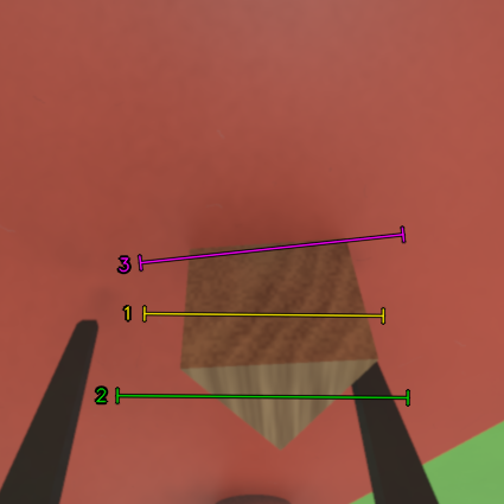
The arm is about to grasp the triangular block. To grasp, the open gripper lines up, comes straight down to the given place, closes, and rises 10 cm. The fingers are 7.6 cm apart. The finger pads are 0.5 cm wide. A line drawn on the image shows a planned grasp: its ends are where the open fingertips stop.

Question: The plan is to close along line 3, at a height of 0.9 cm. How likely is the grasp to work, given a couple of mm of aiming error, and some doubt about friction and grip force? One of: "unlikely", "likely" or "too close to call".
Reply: unlikely
